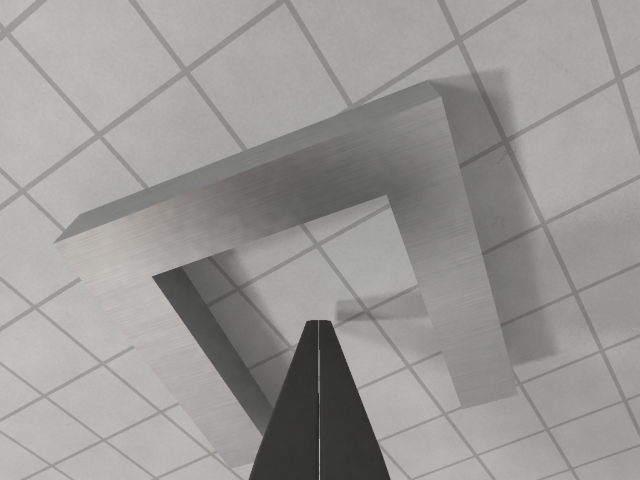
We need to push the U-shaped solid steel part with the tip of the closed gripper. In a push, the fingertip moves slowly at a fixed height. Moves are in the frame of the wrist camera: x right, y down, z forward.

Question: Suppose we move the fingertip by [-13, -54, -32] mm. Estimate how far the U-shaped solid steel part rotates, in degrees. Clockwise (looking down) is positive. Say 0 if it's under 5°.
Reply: 0
